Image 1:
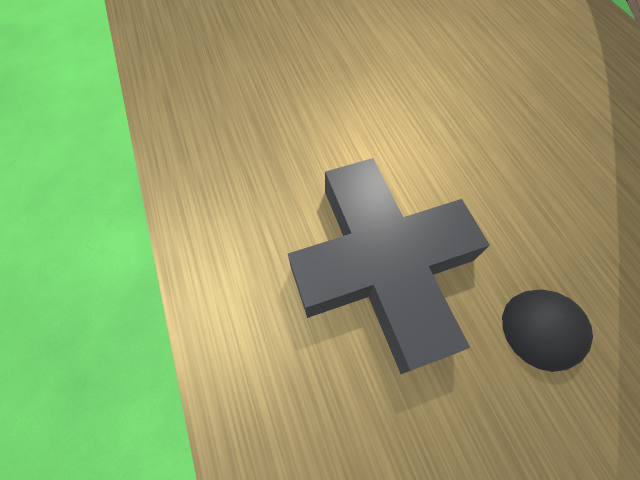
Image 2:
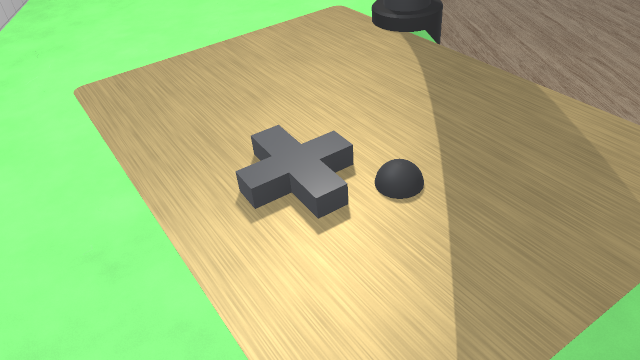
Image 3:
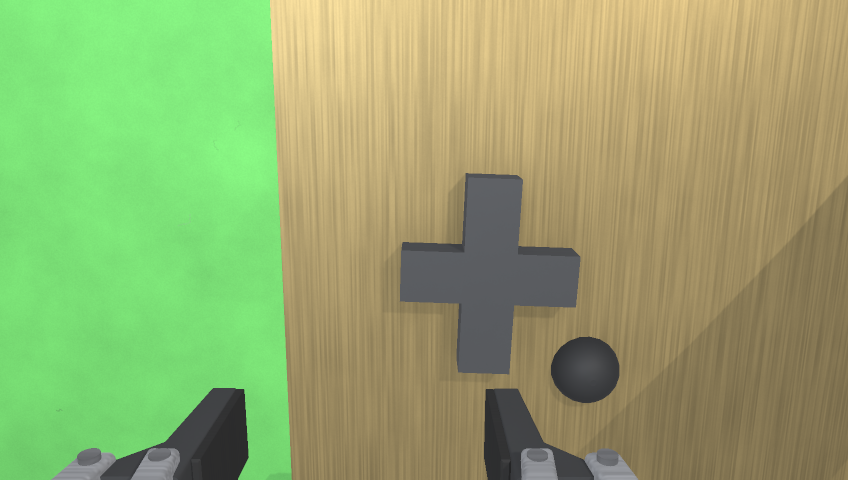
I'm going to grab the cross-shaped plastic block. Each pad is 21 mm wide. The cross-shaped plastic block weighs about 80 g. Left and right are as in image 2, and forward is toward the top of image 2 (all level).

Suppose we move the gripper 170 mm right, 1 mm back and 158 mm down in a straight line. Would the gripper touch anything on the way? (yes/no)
no
